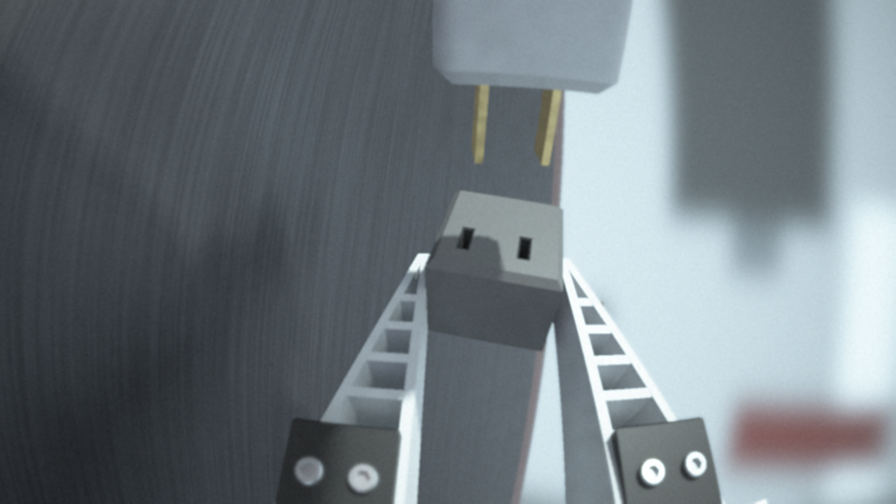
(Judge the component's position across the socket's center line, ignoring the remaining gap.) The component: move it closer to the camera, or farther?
Closer
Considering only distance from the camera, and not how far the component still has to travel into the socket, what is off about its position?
It is too far from the camera
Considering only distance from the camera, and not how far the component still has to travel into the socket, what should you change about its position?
Move it closer to the camera
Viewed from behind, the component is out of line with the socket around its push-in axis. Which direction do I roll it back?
Clockwise
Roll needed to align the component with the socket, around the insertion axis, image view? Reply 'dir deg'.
cw 15.6
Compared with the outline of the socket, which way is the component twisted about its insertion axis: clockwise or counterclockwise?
It's twisted counterclockwise.
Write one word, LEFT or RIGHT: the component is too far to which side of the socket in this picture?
RIGHT
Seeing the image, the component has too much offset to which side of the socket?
The right
